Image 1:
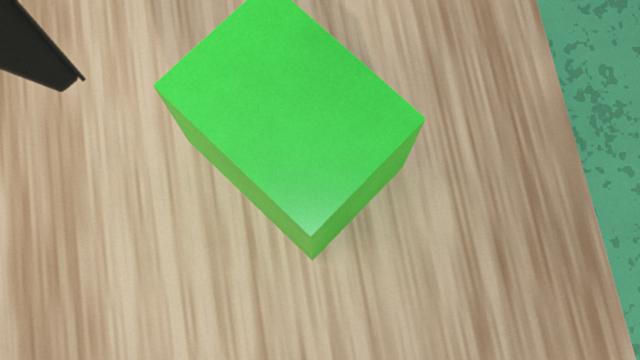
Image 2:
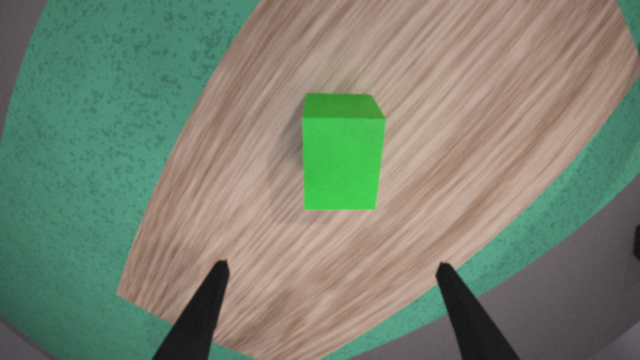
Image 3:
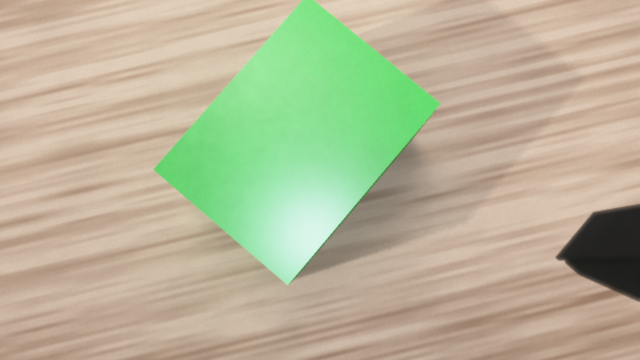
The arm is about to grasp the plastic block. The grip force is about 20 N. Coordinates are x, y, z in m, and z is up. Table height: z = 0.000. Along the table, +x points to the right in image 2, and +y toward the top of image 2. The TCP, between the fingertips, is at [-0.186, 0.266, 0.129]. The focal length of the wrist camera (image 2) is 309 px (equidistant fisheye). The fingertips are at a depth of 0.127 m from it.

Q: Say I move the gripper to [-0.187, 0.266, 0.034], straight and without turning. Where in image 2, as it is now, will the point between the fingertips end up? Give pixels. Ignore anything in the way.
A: [328, 164]

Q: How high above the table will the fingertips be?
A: 0.034 m

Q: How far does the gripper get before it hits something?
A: All the way

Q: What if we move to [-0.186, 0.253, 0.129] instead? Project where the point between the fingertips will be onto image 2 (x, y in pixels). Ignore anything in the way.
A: [334, 290]

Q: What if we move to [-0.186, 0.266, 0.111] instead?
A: [333, 242]

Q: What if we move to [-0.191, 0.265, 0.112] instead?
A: [324, 247]
